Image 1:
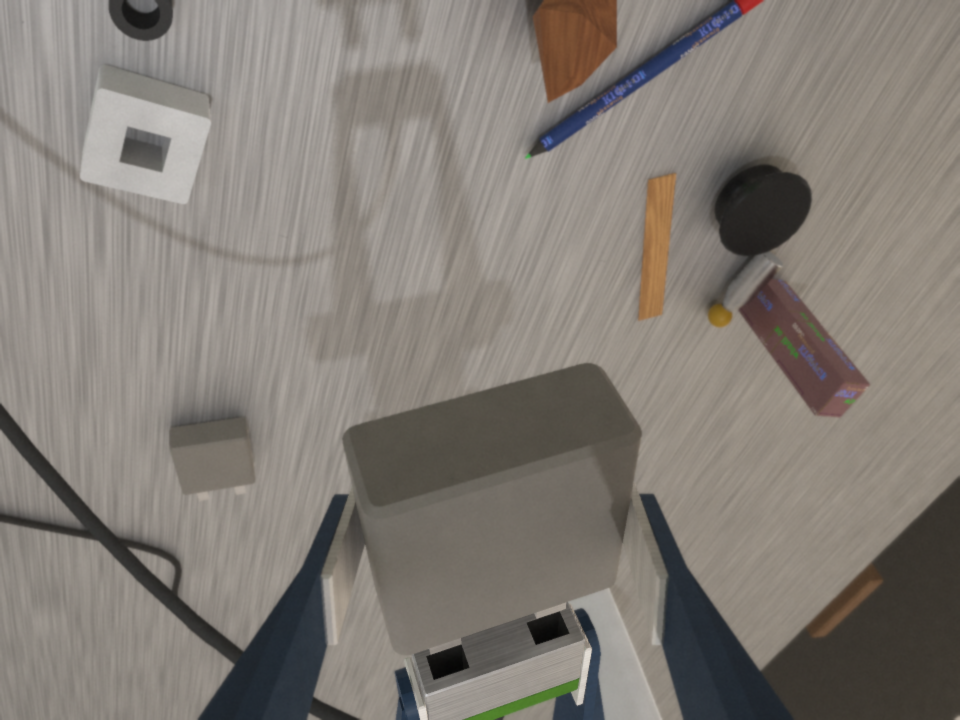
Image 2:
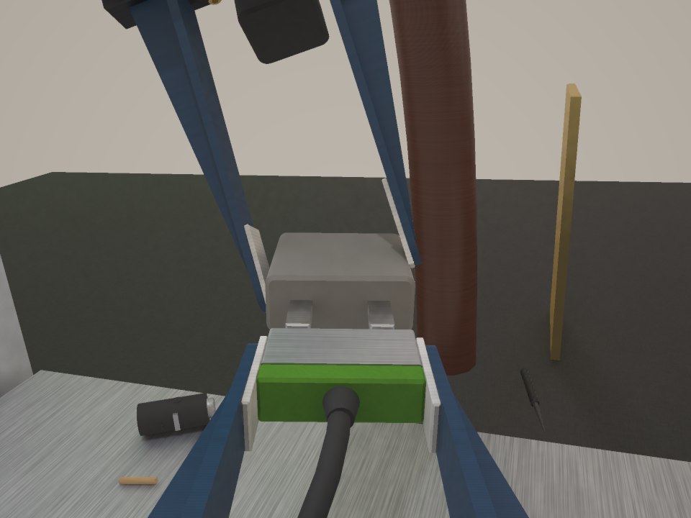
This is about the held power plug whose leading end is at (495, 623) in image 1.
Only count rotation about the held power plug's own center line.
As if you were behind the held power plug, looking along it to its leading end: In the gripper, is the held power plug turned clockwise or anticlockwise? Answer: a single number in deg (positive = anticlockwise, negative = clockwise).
19.6
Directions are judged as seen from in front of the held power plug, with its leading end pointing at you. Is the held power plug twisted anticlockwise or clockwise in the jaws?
clockwise
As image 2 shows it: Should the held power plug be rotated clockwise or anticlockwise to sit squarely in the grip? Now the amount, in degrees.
19.6° anticlockwise
